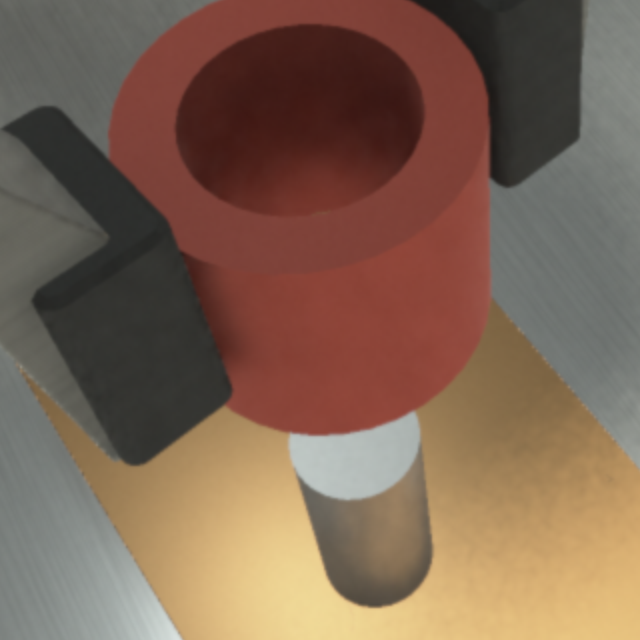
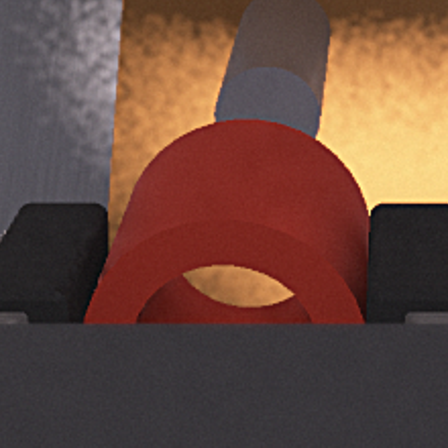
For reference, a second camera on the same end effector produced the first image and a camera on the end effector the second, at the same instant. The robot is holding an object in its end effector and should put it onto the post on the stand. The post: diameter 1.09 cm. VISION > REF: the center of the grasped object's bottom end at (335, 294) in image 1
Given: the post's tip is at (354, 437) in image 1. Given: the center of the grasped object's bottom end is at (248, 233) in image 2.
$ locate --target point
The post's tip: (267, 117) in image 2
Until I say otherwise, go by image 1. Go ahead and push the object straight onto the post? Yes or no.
Yes. It's lined up and straight, so slide it straight on.
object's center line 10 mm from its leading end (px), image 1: (319, 211)
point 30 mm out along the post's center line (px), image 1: (314, 240)
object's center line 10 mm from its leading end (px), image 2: (237, 288)
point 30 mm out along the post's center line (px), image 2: (239, 253)
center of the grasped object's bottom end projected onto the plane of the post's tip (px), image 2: (269, 126)
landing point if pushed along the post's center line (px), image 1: (364, 444)
